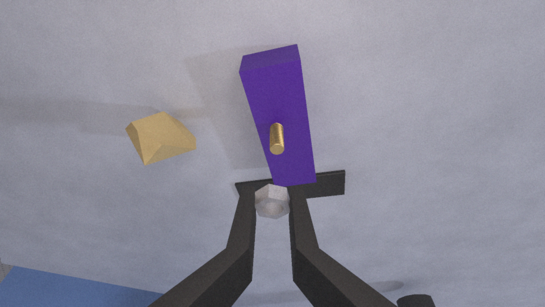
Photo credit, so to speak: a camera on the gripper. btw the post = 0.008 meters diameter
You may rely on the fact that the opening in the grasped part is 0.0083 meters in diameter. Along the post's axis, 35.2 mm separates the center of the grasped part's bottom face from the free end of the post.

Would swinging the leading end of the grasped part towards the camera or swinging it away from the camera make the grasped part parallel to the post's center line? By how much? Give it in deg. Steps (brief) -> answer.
If it were straight, the grasped part would be seen about 52° from end-on
It's seen about 52° from end-on
Its rear end leans 52 - 52 = 0°
Answer: 0°
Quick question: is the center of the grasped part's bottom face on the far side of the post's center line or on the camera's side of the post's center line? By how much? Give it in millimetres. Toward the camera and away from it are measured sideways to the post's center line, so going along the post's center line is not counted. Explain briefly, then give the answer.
Leading end at (272, 194), post at (276, 149)
Gap along the axis ≈ 35.2 mm
Pushed straight on, it lands at (272, 139)
Its miss has a component of 9.7 px towards the camera
Scale that way ≈ 1.45 px/mm
Offset = 9.7 / 1.45 = 6.7 mm
Answer: 6.7 mm to the camera's side
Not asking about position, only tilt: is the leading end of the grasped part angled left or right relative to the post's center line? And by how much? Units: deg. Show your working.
Leading end at (272, 194)
10 mm back along its center line: (272, 216)
If it were straight, that would be at (272, 216)
The difference has a component of 0.0 px left
At about 2.66 px/mm, that's 0.0 / 2.66 = 0.0 mm
Its rear end leans asin(0.0 / 10) = 0° that way
Answer: 0°
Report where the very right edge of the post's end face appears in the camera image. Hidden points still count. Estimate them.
(284, 149)
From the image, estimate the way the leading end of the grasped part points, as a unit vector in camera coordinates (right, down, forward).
[0.00, -0.68, 0.74]
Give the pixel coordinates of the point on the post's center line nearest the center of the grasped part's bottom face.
(278, 204)
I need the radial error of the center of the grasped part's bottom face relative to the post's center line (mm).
7.0
